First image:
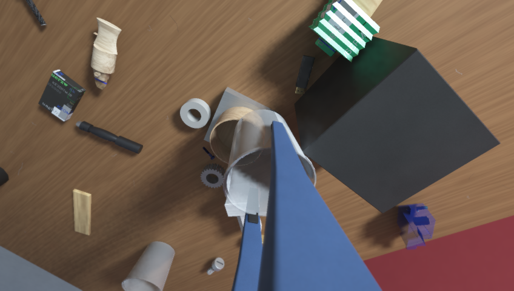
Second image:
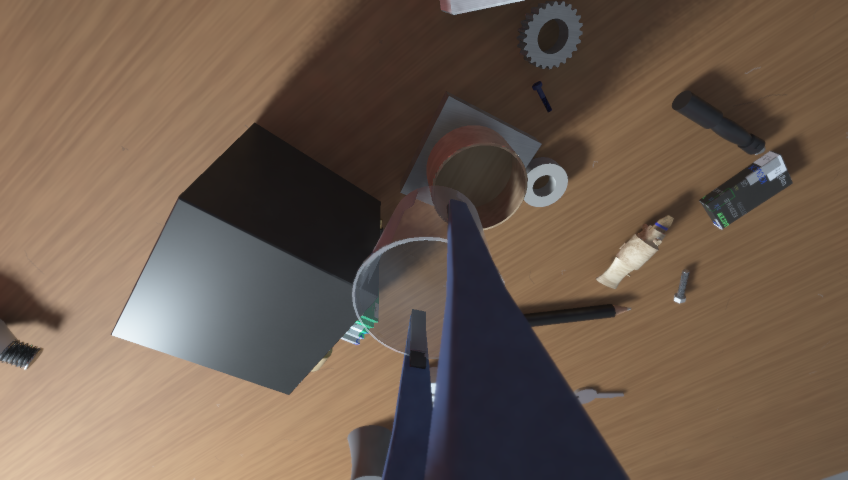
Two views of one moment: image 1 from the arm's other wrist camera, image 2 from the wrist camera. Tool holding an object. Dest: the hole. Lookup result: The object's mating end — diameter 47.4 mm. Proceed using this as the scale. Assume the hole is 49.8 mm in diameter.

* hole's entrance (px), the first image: [236, 143]
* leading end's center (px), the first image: [261, 133]
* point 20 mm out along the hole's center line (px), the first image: [232, 155]
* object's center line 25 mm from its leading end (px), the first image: [264, 150]
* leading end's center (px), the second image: [435, 226]
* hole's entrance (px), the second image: [479, 190]
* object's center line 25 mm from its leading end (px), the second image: [433, 250]
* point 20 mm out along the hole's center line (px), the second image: [488, 207]
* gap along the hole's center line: 8.8 mm
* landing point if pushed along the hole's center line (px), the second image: [433, 218]
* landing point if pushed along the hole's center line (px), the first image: [262, 129]

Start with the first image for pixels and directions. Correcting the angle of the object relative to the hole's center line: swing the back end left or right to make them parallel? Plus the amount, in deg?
9.3° left

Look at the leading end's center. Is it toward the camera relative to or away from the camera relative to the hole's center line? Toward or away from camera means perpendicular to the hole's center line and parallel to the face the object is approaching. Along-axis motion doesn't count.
toward

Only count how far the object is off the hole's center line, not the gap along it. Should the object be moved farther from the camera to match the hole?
Yes

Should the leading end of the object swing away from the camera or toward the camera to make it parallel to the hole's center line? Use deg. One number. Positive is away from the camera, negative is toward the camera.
1.3

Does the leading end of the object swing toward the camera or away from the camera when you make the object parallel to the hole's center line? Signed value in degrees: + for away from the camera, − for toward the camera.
1.3

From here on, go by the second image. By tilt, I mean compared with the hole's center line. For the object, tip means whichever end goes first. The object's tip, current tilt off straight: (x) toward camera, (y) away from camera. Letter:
y

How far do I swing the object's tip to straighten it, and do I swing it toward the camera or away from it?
6.1°, toward the camera
